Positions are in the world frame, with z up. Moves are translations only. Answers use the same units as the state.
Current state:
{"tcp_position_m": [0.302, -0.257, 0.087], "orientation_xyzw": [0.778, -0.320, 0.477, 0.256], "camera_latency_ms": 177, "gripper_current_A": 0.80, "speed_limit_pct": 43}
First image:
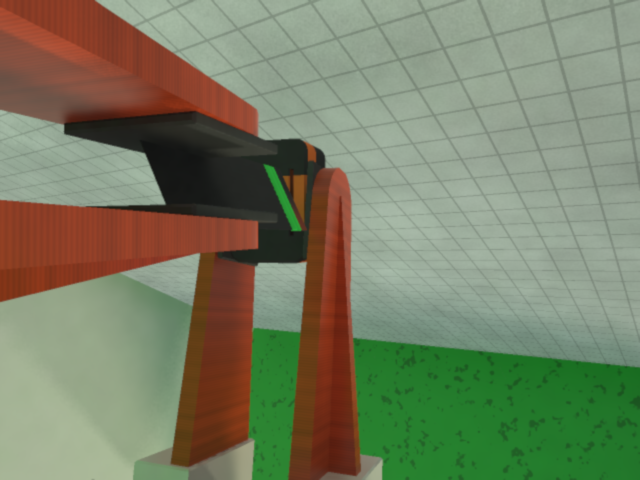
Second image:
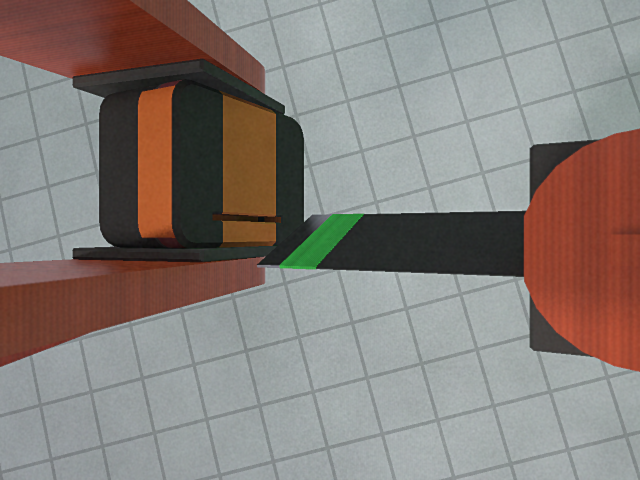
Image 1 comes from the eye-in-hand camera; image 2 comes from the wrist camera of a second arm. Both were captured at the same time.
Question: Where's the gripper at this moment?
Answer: [0.302, -0.257, 0.087]
